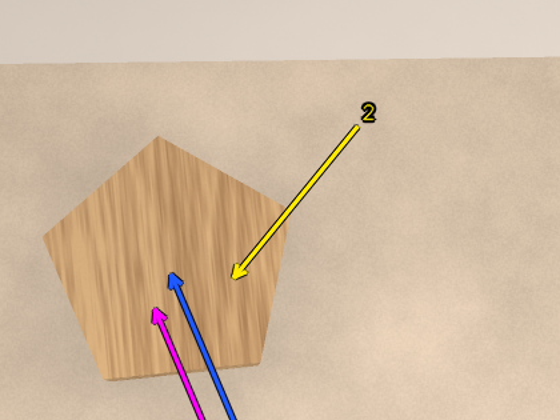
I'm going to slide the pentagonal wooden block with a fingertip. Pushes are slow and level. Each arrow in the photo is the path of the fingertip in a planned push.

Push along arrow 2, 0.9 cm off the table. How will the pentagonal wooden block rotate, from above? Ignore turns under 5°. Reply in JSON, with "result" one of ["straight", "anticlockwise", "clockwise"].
{"result": "clockwise"}

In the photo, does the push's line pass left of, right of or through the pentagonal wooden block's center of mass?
Right of it

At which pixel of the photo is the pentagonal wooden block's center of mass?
(172, 268)

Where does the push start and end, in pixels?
From (356, 127) to (234, 277)
